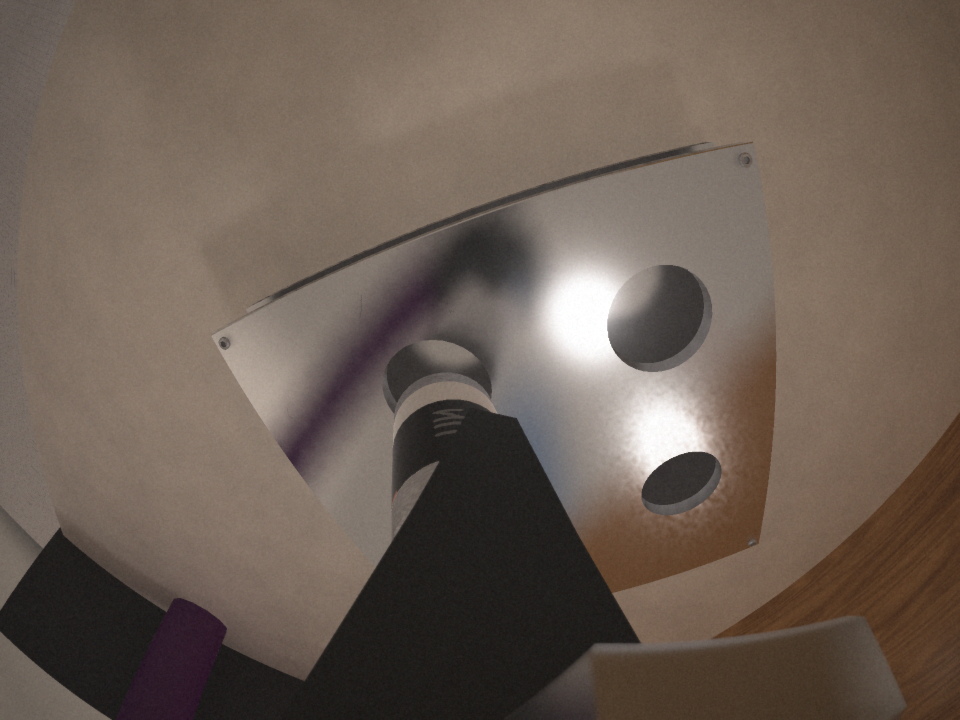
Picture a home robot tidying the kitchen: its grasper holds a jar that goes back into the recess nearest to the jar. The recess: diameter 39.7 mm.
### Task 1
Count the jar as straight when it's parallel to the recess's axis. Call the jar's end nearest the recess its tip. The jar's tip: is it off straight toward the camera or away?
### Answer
Away, by 9.5°.

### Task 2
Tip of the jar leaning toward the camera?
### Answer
No

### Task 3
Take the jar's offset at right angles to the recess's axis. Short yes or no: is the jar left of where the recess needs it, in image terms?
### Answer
No

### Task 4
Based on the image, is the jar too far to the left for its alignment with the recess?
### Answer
No
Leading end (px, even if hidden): (444, 416)
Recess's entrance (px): (436, 390)
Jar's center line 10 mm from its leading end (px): (446, 431)
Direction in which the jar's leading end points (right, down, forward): [-0.18, -0.34, 0.92]
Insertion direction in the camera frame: [0.02, -0.46, 0.89]
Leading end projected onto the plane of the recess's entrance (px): (448, 391)
